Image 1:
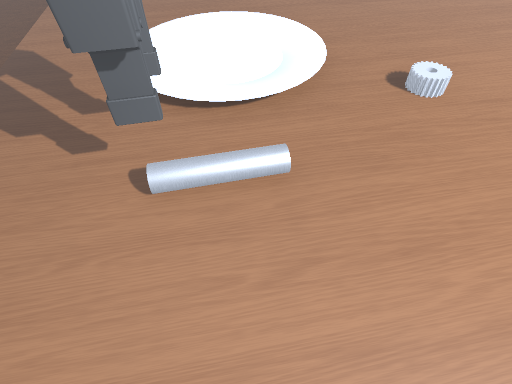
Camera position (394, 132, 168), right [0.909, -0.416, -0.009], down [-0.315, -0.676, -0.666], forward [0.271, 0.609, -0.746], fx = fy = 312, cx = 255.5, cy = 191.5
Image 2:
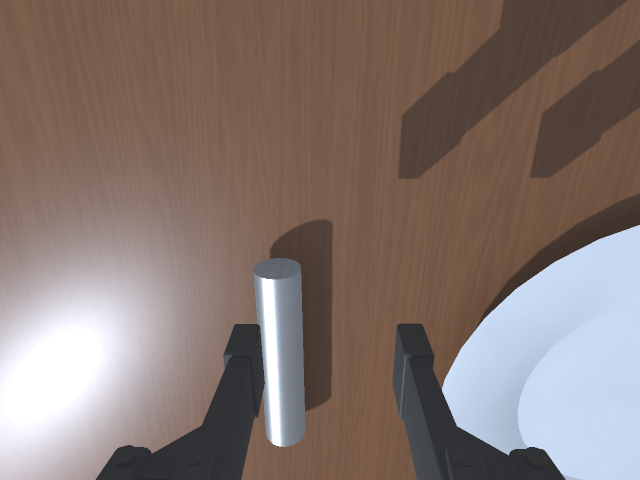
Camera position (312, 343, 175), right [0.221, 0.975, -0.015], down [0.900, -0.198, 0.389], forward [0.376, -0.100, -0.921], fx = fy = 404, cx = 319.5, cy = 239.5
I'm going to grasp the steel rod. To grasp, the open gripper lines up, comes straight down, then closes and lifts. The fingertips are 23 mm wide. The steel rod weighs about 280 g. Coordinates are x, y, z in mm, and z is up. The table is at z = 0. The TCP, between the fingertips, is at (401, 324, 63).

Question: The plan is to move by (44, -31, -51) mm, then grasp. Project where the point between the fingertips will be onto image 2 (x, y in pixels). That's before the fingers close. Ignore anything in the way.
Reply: (286, 368)

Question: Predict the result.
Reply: It's held firmly, and lifts cleanly.

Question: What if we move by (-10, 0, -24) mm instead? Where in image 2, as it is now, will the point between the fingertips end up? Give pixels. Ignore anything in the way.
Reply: (322, 294)

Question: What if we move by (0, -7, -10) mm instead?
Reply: (308, 340)
